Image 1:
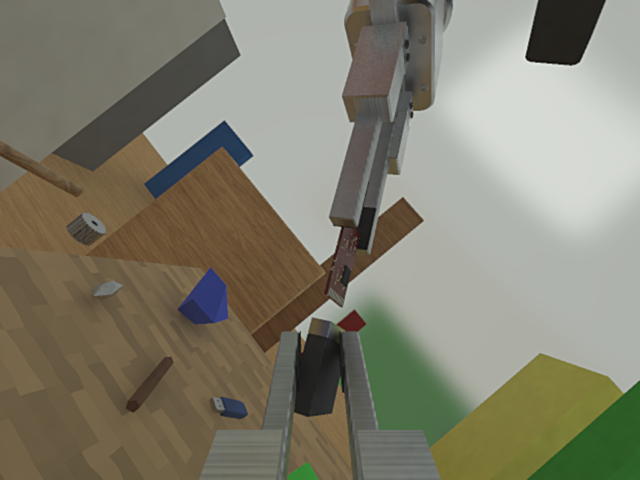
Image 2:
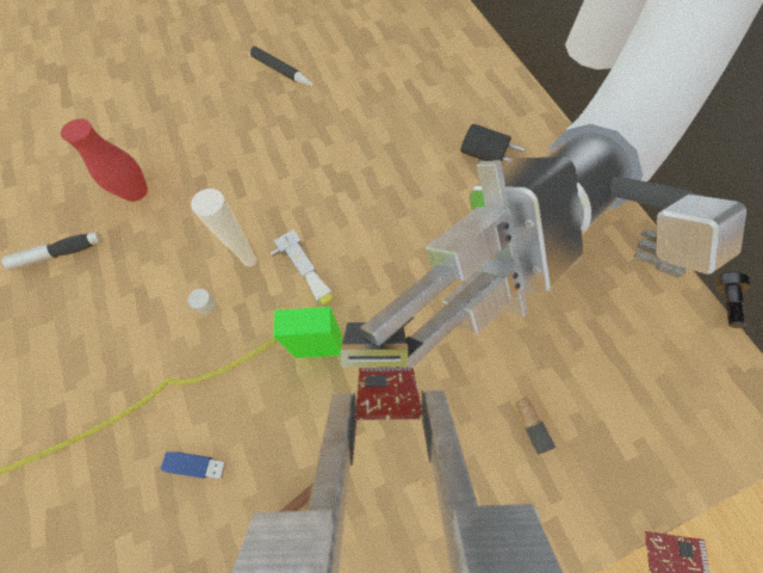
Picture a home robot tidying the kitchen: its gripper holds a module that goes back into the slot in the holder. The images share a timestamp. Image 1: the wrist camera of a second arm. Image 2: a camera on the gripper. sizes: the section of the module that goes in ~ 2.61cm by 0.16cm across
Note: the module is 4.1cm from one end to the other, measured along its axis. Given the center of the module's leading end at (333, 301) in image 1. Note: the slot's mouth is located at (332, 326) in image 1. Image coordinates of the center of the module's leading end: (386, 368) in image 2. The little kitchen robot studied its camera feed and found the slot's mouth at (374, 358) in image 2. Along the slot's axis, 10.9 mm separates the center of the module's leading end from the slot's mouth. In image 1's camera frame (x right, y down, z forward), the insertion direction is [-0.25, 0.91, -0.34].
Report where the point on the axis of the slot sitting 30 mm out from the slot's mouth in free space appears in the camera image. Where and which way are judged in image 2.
(373, 389)

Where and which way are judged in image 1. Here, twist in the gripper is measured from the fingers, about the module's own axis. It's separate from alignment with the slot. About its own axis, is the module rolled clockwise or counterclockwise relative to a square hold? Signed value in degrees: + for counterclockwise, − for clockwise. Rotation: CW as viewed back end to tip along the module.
-2

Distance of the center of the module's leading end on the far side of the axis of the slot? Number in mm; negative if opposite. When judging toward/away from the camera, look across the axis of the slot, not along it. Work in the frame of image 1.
-5.6

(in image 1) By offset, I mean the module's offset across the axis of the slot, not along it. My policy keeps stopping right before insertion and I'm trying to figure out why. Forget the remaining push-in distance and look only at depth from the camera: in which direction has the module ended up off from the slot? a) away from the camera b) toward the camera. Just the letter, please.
b

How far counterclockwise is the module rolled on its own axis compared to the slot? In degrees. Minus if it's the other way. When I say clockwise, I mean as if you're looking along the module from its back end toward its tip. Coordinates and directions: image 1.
-1

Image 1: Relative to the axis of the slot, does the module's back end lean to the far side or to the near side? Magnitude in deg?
near side, 1°

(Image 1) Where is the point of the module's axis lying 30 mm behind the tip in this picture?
(348, 244)

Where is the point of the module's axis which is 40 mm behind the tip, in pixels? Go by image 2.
(389, 416)

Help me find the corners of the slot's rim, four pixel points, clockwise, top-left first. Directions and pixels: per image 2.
(348, 356), (400, 356), (400, 359), (348, 360)

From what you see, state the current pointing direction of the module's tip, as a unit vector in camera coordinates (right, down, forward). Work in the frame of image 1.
[-0.25, 0.91, -0.32]

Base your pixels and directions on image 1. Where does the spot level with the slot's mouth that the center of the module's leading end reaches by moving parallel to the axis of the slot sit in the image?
(328, 323)

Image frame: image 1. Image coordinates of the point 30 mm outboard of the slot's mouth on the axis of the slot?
(345, 268)

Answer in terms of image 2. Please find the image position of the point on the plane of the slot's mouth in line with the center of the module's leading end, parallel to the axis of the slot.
(385, 358)
